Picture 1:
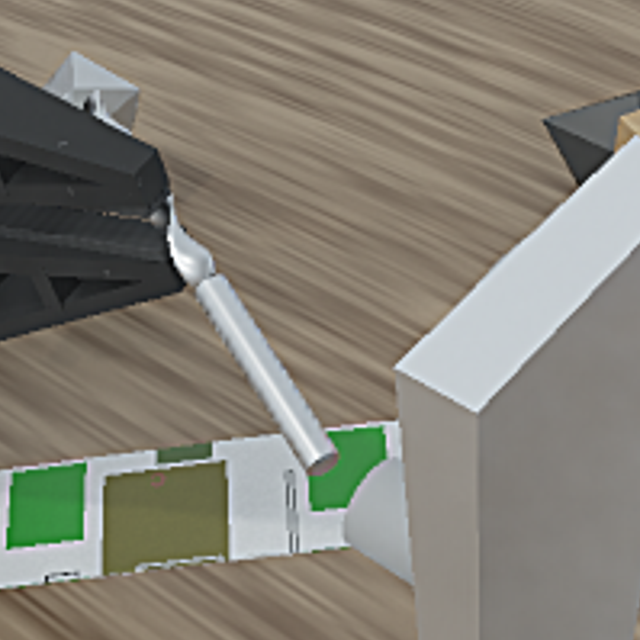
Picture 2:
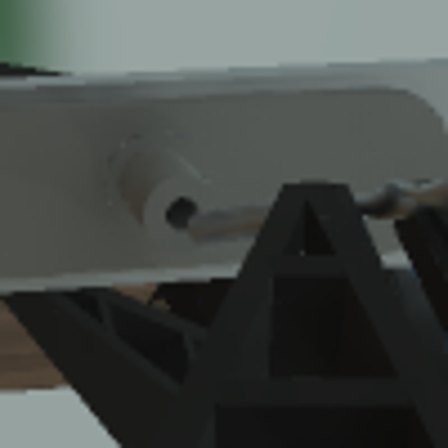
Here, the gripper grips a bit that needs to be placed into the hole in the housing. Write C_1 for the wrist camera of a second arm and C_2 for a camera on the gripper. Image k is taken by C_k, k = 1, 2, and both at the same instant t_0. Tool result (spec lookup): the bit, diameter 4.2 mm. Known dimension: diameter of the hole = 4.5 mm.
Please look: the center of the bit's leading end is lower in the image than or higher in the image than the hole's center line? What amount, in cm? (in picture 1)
0.0 cm
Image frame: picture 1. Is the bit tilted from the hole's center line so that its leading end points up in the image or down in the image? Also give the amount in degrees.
24° down
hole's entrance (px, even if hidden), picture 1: (374, 501)
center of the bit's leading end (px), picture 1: (324, 466)
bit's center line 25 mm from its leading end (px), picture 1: (215, 295)
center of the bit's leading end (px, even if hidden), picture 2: (200, 228)
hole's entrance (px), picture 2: (182, 214)
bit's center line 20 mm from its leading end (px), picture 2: (282, 216)
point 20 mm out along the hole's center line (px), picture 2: (224, 264)
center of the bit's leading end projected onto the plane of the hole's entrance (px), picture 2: (186, 212)
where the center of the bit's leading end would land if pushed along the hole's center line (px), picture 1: (375, 497)
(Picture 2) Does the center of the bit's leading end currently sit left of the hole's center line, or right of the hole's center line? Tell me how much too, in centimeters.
0.1 cm right
